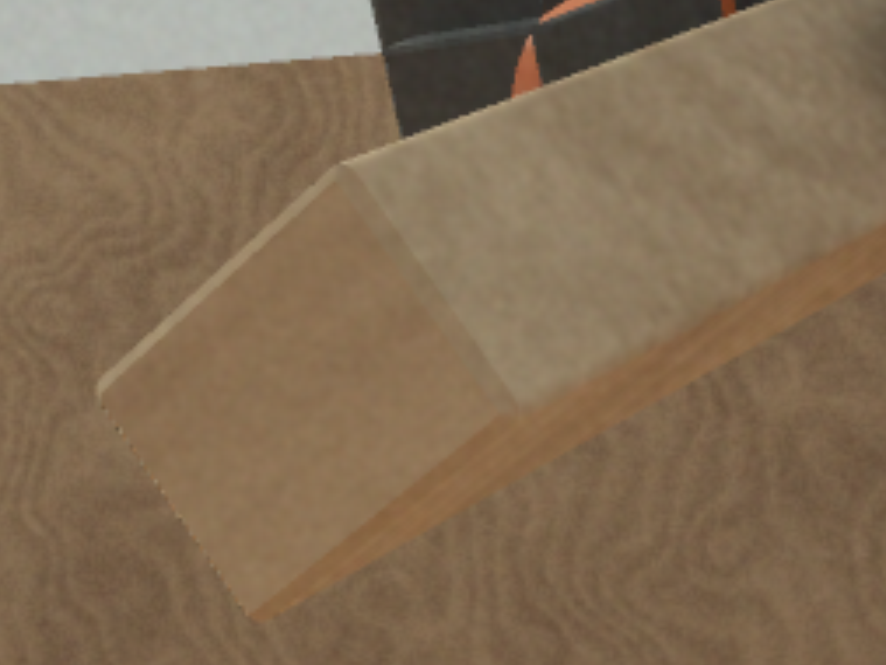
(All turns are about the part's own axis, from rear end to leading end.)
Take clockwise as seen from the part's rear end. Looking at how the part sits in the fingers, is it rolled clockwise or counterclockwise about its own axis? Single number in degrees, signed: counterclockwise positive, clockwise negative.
-28
